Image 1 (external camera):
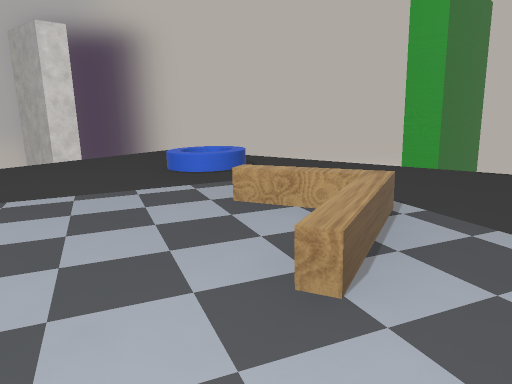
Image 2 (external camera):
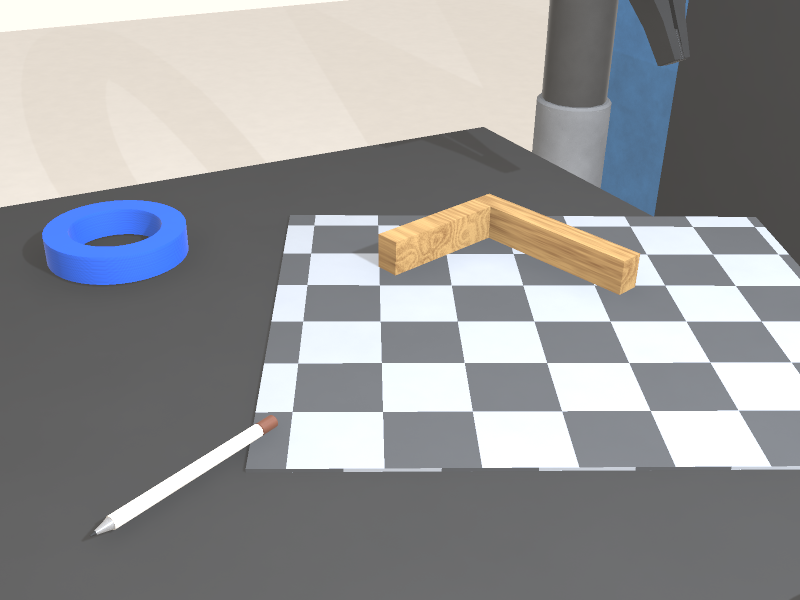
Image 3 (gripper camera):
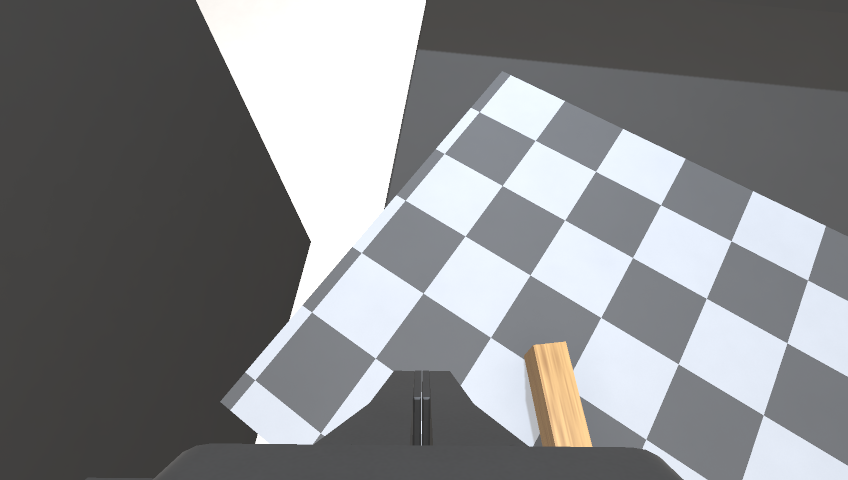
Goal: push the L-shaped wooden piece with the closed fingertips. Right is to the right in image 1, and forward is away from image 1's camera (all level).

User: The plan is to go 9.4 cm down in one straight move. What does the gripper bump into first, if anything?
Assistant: Nothing
